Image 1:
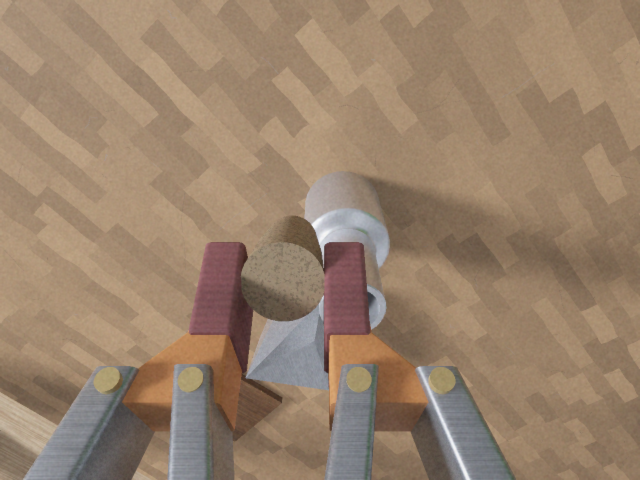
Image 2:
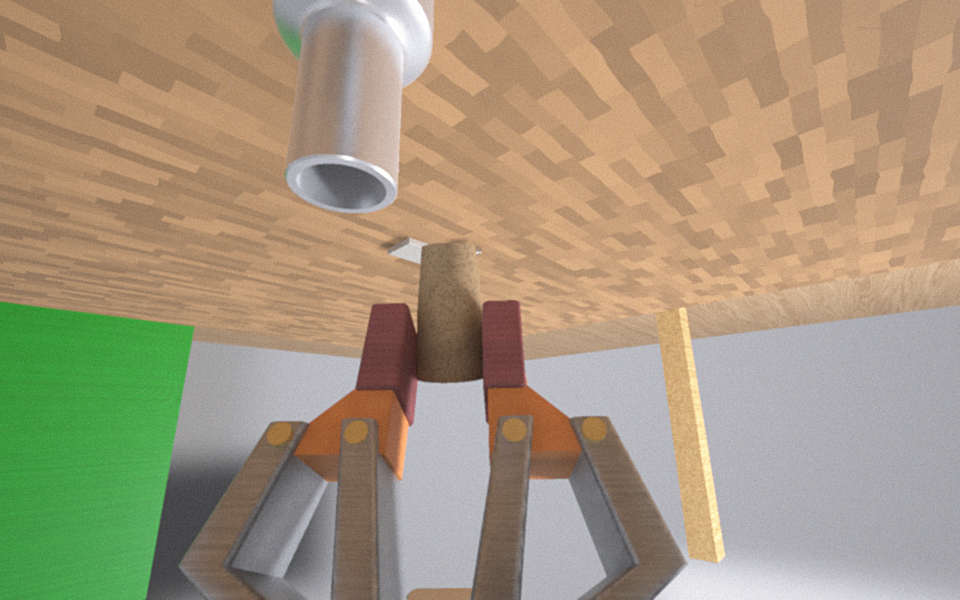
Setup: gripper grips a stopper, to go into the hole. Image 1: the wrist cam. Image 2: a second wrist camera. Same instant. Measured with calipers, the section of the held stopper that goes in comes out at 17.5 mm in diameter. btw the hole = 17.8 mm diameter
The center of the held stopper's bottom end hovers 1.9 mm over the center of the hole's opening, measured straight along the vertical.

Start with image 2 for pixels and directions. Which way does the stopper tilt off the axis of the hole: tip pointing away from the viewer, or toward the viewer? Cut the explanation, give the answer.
toward
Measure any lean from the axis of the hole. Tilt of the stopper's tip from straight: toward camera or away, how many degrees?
Toward, 13.5°
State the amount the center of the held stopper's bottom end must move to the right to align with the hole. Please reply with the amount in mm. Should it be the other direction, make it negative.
-24.9
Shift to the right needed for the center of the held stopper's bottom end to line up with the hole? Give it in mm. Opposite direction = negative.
-24.9
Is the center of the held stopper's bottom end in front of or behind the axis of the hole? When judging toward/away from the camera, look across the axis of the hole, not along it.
behind
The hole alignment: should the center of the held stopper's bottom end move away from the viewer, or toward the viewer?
toward
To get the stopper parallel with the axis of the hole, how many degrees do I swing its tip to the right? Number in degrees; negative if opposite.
3.2
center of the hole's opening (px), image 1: [352, 309]
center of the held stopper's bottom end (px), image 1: [292, 239]
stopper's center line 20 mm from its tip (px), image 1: [287, 261]
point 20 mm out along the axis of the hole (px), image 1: [357, 353]
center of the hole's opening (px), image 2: [342, 188]
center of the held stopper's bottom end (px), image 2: [448, 247]
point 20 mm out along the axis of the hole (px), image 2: [335, 279]
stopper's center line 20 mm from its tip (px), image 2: [450, 321]
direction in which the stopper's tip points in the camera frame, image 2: [-0.02, -1.00, 0.04]
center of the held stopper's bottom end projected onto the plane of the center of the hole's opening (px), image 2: [448, 241]
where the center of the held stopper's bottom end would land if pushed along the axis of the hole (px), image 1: [292, 236]
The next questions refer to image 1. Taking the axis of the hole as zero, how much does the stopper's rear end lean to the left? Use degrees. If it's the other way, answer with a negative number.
-0.3
